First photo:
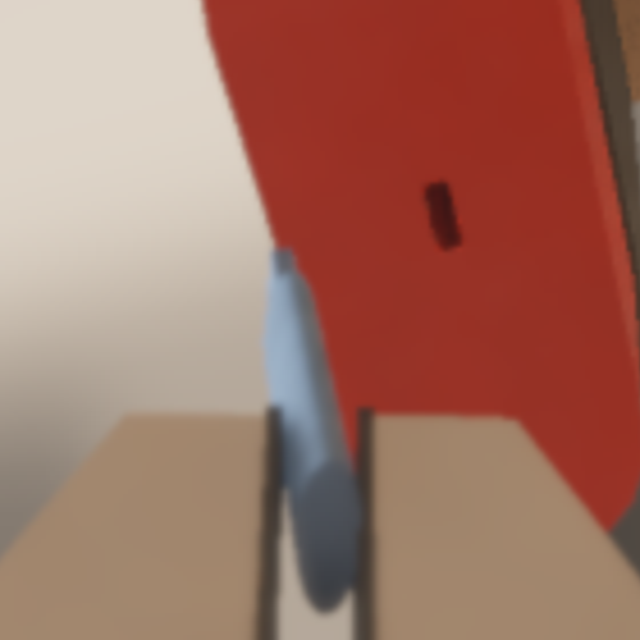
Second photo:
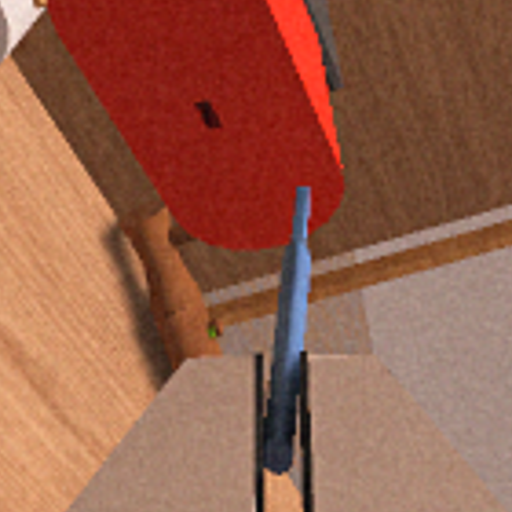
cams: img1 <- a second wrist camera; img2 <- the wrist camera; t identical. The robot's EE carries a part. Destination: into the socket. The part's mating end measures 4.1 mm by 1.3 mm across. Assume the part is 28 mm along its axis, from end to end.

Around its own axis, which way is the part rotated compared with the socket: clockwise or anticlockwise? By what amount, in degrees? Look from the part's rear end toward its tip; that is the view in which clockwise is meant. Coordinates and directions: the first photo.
18° clockwise
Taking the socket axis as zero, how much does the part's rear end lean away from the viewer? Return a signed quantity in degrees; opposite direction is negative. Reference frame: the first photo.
-6
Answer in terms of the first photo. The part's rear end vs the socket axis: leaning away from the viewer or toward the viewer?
toward
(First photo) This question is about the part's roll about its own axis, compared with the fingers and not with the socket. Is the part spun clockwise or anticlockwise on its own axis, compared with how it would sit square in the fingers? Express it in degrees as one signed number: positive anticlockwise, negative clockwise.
-1
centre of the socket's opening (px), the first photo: [443, 217]
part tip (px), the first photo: [280, 283]
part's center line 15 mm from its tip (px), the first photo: [302, 402]
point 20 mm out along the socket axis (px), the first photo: [422, 378]
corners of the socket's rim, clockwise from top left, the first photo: [421, 186], [446, 180], [463, 247], [439, 253]
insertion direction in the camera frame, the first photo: [0.12, -0.61, 0.78]
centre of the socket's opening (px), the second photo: [208, 116]
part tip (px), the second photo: [302, 198]
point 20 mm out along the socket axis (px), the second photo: [225, 271]
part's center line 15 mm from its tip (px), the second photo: [289, 330]
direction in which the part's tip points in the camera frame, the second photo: [0.08, -0.85, 0.52]
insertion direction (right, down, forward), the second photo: [-0.12, -0.81, 0.58]
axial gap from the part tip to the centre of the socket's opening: 11.5 mm
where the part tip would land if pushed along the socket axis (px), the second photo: [289, 113]
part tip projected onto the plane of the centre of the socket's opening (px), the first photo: [304, 199]
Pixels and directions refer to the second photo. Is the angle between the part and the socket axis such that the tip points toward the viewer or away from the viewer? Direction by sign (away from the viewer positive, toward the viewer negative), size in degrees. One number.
-3
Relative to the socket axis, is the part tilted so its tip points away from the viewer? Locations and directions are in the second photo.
no
